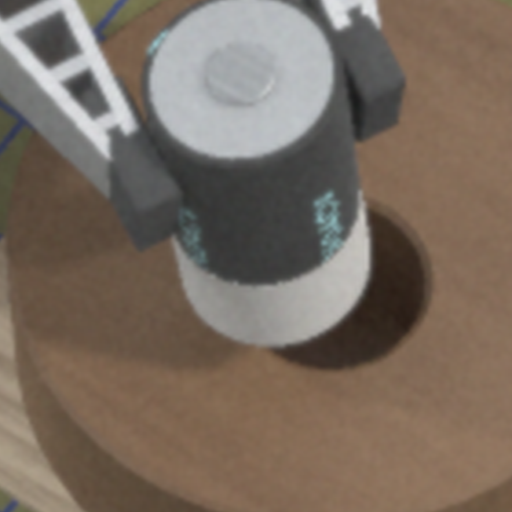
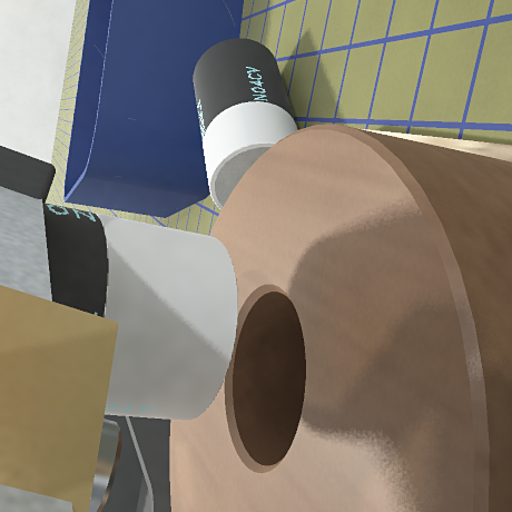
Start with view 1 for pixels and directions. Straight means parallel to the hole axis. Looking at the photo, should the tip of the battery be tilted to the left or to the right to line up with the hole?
To the left.

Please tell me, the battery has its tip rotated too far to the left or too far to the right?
Too far to the right.

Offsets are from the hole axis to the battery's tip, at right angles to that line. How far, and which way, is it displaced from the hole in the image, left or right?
7.6 mm left

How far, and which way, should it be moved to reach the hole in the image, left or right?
7.6 mm right

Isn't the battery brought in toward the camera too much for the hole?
Yes
